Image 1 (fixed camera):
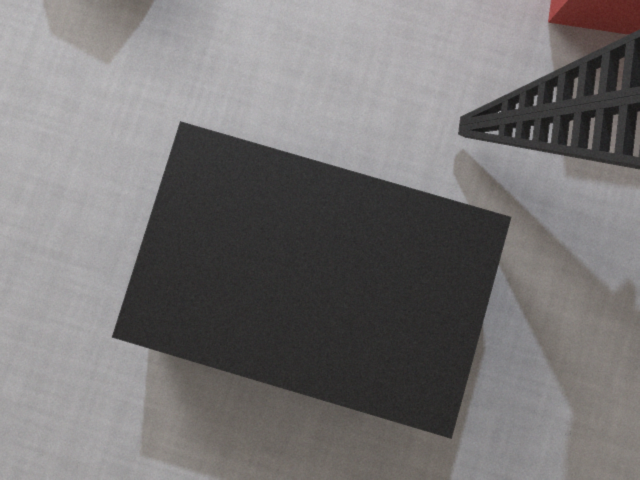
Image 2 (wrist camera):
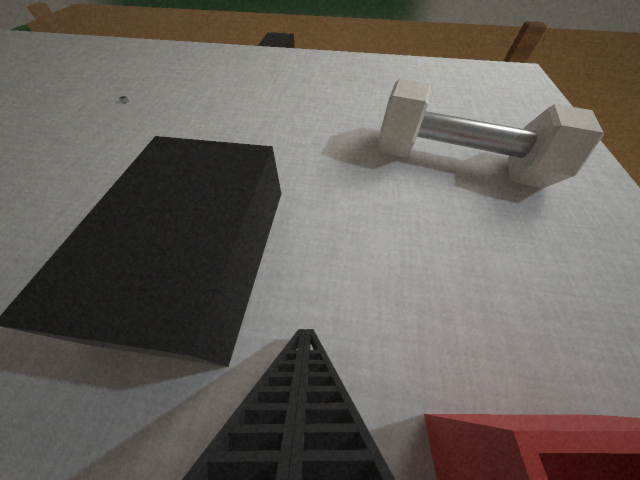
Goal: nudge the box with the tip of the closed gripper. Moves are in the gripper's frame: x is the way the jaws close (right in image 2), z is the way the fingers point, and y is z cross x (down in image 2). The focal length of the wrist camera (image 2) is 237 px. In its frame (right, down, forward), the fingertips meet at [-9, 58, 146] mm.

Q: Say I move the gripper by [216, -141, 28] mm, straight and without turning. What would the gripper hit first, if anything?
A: Nothing
